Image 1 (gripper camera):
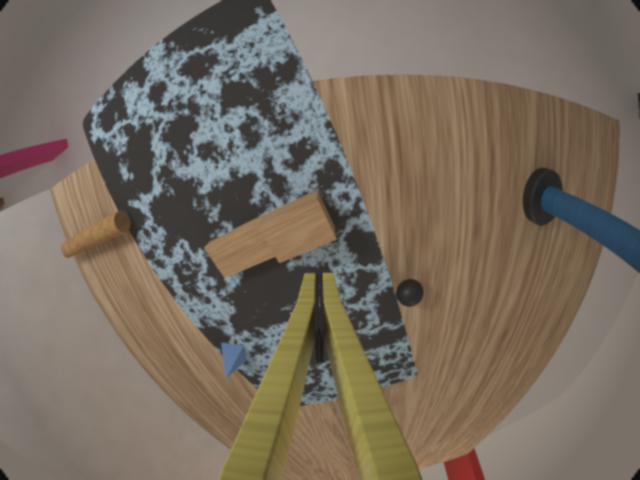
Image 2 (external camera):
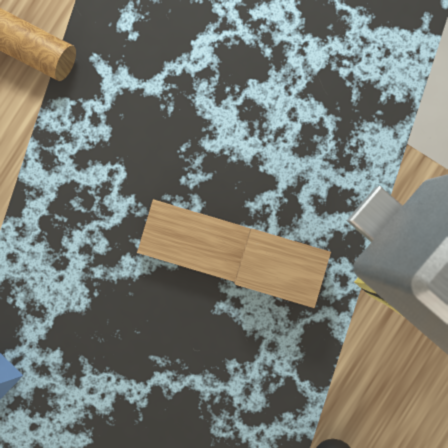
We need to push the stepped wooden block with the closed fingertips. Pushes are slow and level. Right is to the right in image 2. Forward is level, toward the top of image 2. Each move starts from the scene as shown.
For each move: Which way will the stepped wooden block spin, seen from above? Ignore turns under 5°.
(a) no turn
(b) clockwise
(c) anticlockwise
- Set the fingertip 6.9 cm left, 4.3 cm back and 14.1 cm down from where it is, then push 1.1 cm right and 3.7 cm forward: c
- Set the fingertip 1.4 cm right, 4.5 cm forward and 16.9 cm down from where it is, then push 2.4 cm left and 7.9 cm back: b
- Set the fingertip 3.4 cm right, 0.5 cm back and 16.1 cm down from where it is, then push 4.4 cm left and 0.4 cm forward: a
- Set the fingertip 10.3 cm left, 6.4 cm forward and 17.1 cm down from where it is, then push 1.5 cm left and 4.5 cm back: c
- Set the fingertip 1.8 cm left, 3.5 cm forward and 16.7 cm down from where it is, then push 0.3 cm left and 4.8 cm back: b
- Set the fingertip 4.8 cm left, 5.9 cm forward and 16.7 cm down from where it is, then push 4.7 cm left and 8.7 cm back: c
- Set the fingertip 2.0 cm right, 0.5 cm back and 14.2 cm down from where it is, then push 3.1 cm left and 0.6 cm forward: a
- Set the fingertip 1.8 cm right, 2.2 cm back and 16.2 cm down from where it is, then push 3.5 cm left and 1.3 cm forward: a
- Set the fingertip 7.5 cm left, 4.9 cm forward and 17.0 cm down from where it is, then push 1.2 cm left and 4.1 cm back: c
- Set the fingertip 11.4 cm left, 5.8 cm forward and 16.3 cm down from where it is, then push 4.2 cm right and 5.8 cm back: c
